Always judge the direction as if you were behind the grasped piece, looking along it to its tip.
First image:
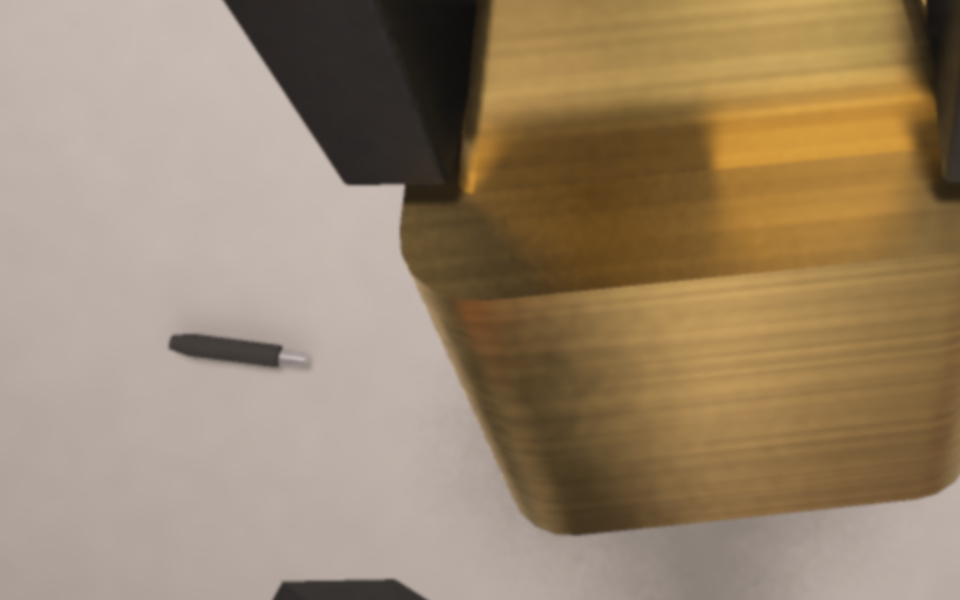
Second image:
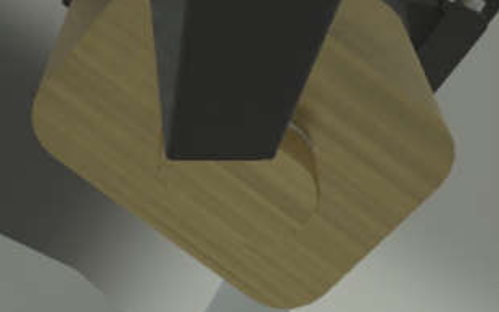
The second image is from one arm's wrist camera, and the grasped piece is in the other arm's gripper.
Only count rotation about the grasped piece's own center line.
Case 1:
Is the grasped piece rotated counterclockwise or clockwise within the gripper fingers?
Counterclockwise

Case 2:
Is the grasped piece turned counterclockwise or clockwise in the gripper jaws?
Counterclockwise

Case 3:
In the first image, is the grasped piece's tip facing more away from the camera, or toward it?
Away
